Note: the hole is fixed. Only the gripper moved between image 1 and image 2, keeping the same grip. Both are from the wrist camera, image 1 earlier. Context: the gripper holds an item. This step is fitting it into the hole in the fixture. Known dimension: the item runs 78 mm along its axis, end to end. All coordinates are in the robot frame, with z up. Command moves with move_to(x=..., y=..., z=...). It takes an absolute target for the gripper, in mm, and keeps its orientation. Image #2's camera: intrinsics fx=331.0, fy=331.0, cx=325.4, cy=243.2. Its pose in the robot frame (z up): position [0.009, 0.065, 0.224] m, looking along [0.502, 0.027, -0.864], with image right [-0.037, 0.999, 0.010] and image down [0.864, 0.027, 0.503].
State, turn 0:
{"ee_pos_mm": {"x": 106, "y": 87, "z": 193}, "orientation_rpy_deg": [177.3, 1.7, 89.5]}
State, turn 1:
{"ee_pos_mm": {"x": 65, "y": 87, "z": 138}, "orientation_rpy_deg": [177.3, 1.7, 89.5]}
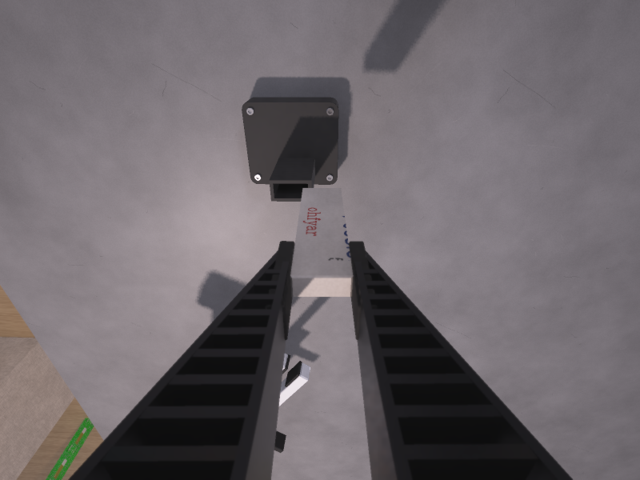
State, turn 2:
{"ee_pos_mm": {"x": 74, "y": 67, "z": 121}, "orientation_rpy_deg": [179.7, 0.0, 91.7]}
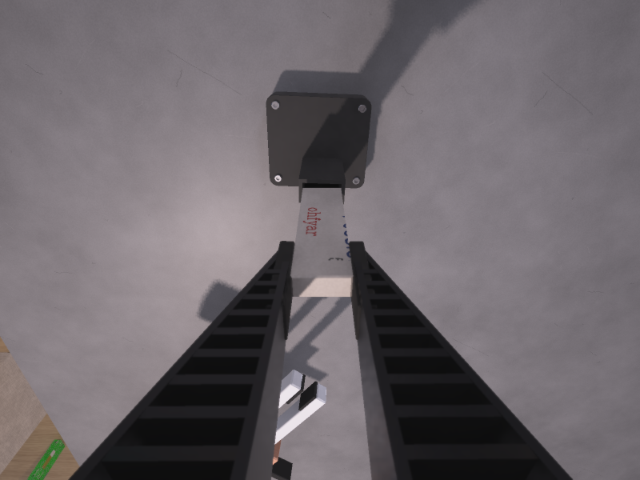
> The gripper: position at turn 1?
{"x": 65, "y": 87, "z": 138}
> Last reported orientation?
[179.7, 0.0, 91.7]
